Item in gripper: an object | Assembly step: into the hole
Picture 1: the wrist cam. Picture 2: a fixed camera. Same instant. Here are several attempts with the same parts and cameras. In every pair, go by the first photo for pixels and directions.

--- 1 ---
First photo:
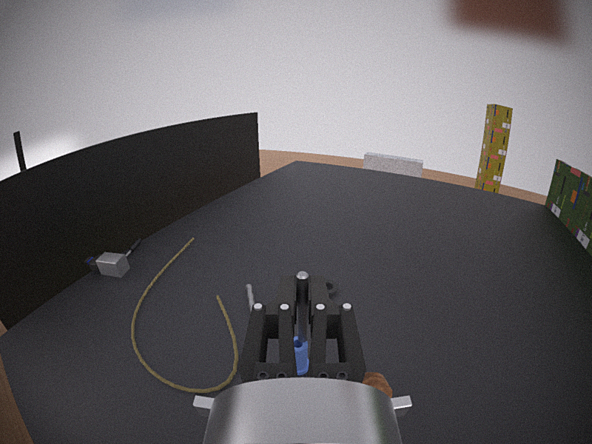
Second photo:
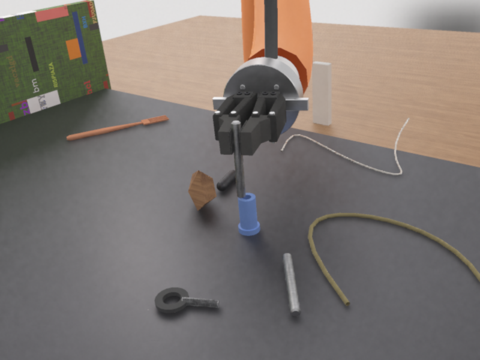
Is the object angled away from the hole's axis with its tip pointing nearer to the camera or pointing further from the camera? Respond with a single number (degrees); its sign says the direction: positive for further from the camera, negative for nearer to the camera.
2
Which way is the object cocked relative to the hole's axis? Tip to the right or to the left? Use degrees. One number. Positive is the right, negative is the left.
0
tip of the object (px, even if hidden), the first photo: [302, 339]
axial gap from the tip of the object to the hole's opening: 2 mm

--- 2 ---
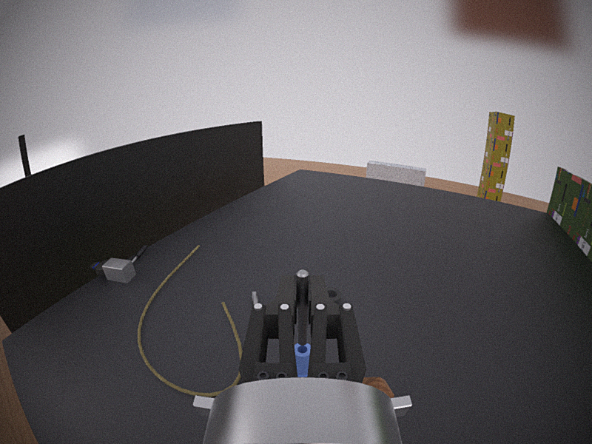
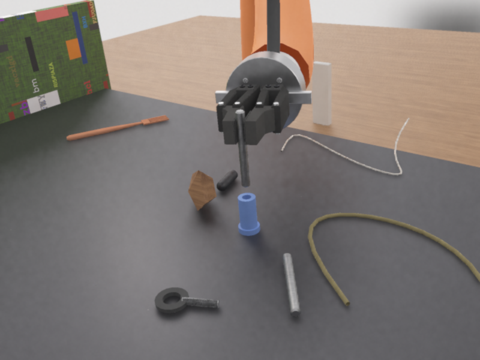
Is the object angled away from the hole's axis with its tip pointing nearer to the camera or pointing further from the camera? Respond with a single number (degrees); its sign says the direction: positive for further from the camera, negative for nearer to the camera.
0
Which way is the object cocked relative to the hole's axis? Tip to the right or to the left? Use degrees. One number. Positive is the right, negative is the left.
0
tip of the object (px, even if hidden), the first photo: [302, 342]
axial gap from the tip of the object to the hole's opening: 11 mm

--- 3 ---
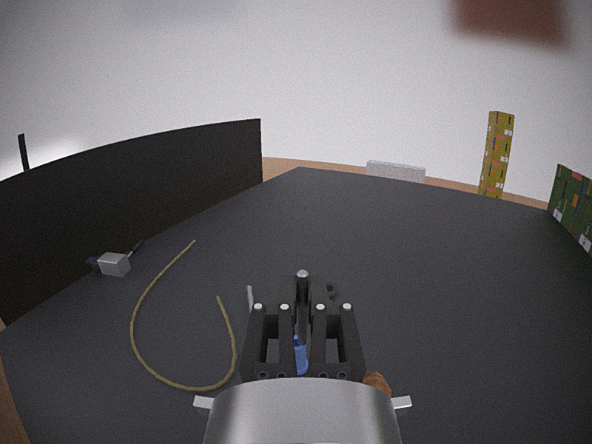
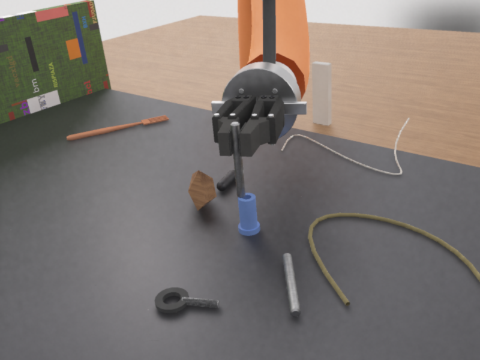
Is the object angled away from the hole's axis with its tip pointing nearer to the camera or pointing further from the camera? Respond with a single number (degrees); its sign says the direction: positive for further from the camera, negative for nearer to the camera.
0
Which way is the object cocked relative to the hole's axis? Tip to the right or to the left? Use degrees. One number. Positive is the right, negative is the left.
0
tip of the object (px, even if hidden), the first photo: [302, 342]
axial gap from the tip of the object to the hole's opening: 0 mm

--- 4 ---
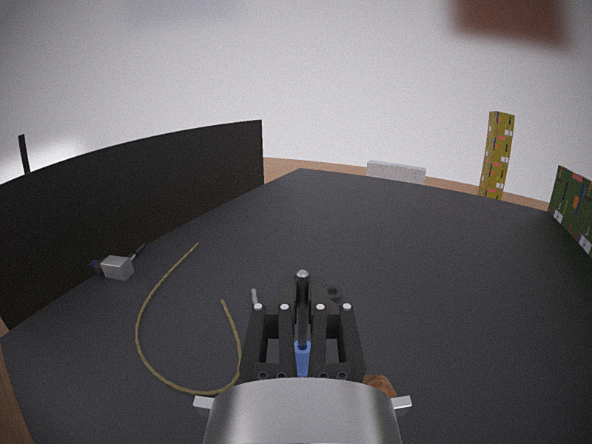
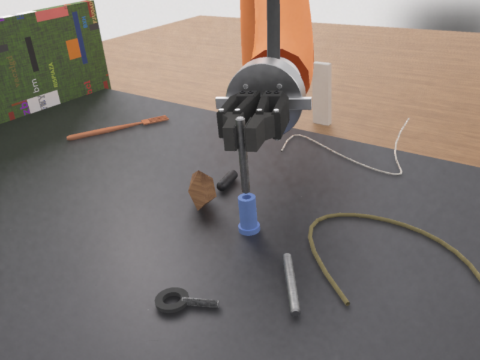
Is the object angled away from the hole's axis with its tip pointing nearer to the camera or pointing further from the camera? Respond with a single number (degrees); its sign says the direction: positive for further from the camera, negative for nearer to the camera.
0
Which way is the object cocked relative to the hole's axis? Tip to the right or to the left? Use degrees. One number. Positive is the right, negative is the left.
0
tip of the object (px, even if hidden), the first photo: [302, 342]
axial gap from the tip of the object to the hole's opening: 5 mm

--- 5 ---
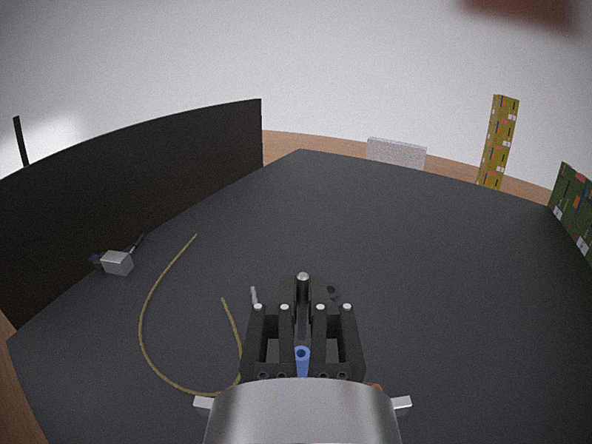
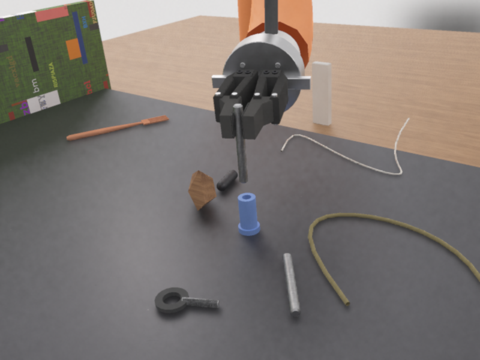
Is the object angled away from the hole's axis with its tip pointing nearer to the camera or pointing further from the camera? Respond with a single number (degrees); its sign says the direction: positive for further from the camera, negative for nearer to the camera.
0
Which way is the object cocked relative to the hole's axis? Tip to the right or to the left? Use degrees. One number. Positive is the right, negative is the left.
0
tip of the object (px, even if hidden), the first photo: [301, 337]
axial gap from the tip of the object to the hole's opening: 18 mm
